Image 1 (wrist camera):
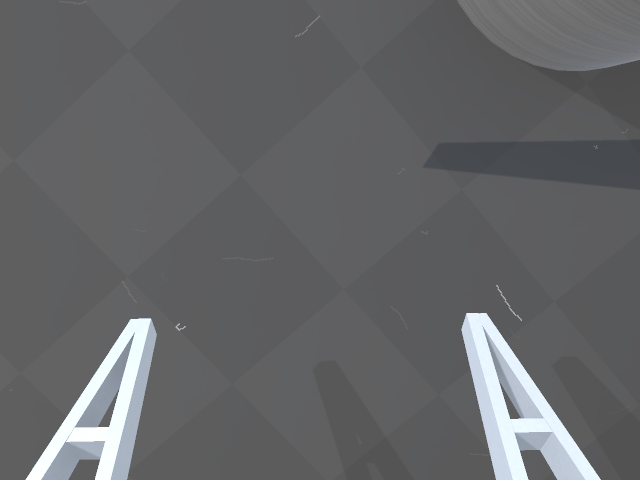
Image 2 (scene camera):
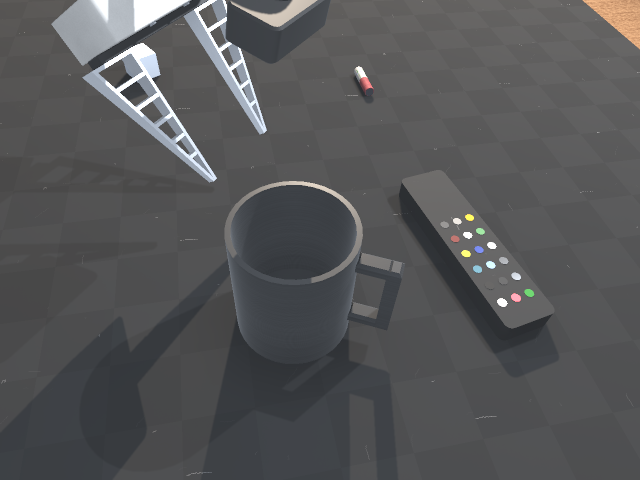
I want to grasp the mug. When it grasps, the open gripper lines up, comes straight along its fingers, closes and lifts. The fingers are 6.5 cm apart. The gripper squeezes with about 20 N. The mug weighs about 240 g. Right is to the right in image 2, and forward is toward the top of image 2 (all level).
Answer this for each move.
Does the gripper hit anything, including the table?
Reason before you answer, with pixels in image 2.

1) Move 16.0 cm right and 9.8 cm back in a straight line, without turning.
Path of the gripper's tip: [239, 155] to [459, 255]
Height above the table: 5.1 cm to 5.1 cm
After 7.9 cm, a finger hits the mug at [301, 224].
Answer: Yes
